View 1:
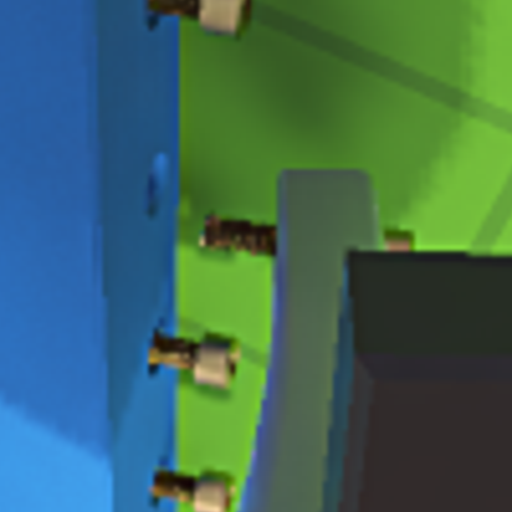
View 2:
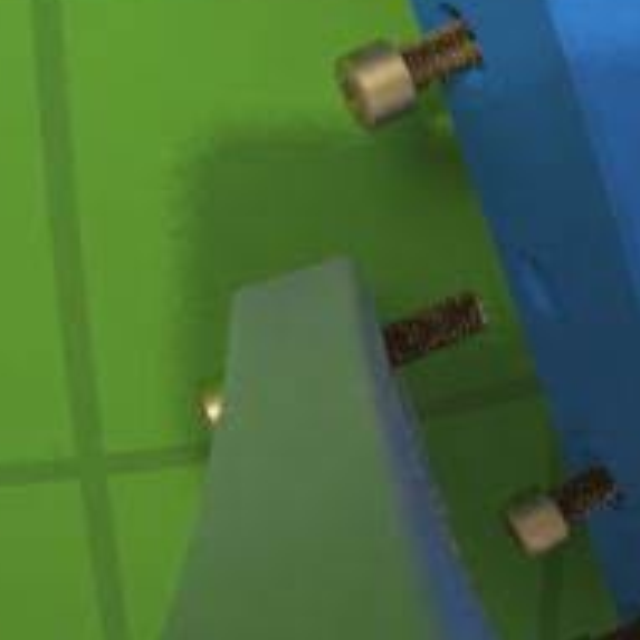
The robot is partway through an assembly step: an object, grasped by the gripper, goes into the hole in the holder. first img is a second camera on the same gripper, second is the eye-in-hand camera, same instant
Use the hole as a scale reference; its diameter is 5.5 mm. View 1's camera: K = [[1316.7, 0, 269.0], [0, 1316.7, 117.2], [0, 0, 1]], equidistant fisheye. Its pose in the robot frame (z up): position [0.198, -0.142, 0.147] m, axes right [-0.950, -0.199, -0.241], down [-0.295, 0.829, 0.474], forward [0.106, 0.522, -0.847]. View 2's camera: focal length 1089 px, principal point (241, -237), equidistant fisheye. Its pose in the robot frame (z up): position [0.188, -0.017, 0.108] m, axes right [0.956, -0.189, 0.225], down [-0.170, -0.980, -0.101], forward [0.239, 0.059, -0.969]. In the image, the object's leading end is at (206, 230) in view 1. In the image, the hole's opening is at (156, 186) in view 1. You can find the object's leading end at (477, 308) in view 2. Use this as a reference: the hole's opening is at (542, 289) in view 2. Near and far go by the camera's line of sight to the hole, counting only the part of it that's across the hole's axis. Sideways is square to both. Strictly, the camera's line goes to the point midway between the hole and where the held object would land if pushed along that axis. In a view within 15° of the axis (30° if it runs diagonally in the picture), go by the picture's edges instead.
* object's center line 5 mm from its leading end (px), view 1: (252, 237)
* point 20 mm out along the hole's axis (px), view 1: (336, 217)
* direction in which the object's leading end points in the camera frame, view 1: [-0.98, -0.13, 0.12]
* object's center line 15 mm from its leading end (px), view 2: (297, 385)
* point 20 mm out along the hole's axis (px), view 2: (321, 399)
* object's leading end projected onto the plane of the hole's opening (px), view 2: (547, 271)
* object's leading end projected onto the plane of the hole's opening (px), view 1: (149, 220)
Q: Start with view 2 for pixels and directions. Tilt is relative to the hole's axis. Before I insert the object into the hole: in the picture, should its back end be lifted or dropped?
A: Dropped
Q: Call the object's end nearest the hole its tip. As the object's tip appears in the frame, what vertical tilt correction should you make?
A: Tip tilted up
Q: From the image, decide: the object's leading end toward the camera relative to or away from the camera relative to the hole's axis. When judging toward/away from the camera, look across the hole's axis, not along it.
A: toward
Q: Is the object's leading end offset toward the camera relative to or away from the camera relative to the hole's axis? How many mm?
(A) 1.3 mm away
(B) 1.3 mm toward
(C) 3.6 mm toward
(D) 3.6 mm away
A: C
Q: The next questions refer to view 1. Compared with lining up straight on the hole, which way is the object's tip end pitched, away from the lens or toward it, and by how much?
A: Toward the lens, 4°
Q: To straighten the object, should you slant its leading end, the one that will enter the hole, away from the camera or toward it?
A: away
